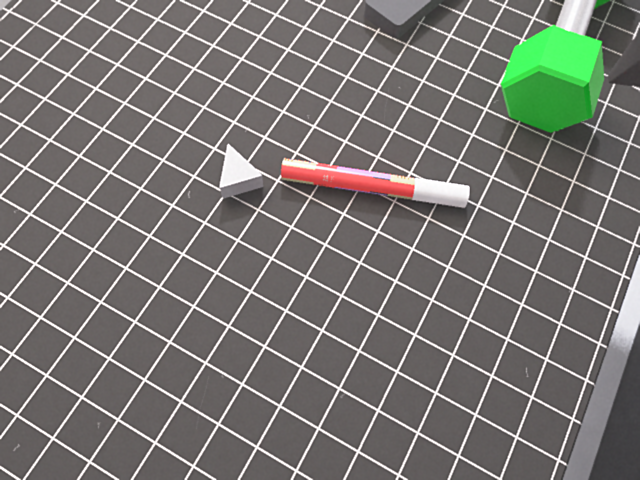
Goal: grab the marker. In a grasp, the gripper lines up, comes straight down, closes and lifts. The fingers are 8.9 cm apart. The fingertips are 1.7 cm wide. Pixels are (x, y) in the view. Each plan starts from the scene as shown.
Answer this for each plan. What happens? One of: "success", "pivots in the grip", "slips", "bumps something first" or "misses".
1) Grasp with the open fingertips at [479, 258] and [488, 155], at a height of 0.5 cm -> misses
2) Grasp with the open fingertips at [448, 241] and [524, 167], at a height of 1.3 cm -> misses
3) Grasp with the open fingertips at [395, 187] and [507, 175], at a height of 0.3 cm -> bumps something first
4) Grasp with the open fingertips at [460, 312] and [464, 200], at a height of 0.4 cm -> bumps something first
